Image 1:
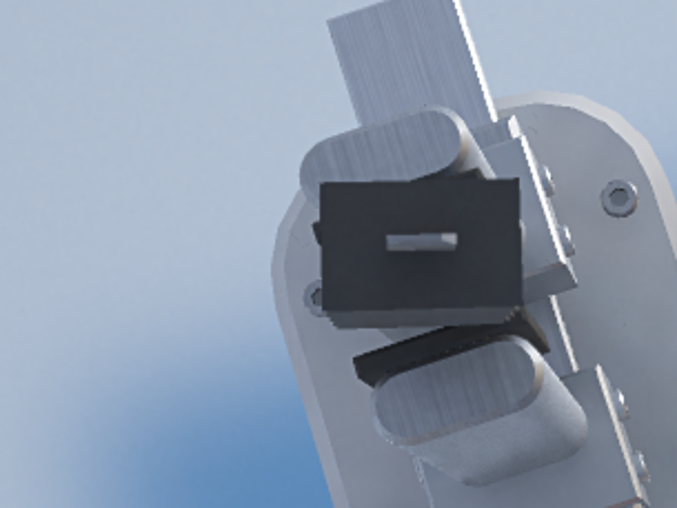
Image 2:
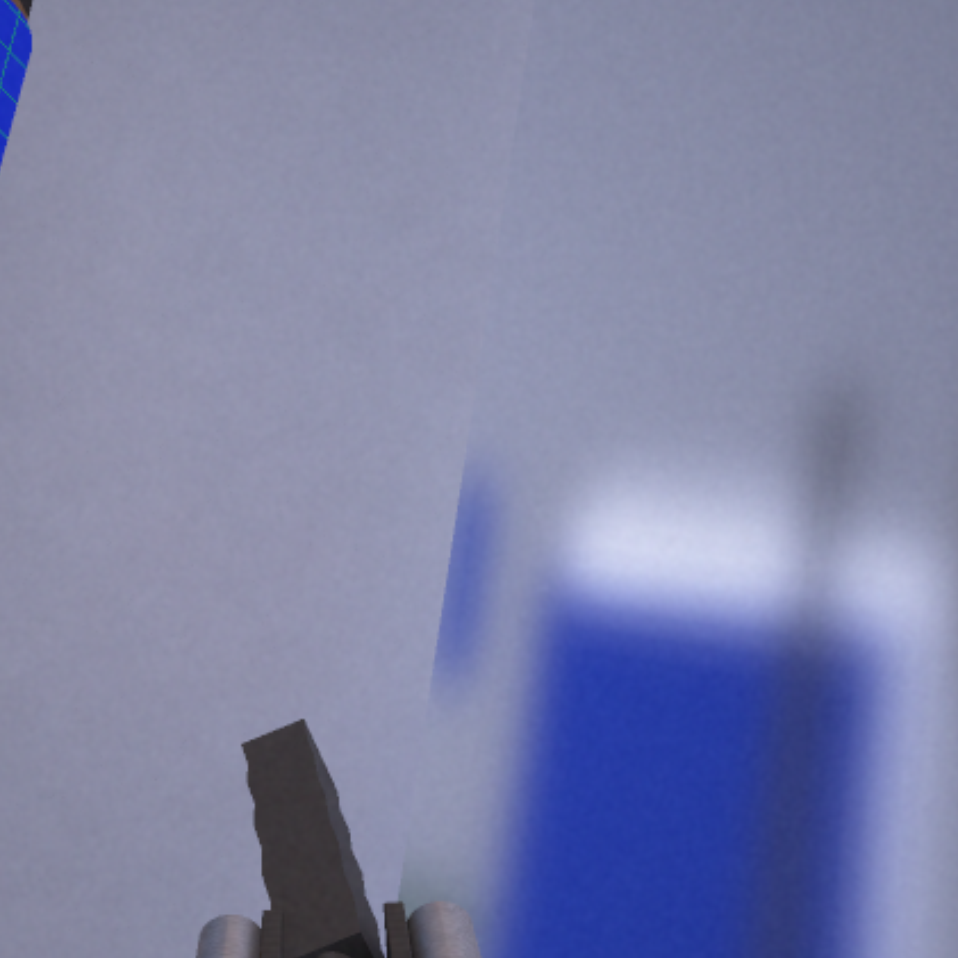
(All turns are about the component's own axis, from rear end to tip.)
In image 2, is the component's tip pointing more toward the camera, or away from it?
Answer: Away

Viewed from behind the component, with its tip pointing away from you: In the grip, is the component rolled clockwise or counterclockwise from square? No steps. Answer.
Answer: Counterclockwise
